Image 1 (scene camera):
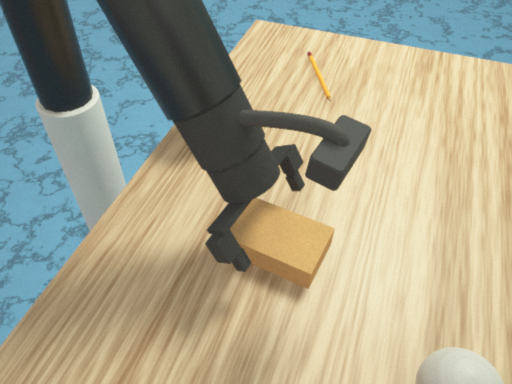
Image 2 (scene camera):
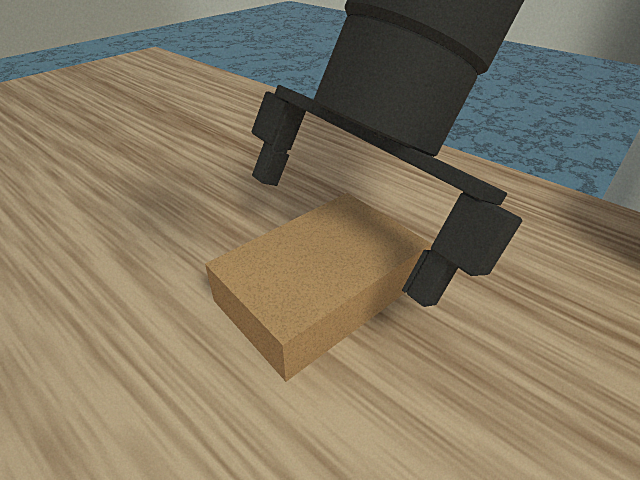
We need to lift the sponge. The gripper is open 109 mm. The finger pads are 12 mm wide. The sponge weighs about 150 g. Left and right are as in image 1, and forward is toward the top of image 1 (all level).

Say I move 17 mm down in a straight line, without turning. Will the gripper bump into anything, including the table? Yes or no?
No
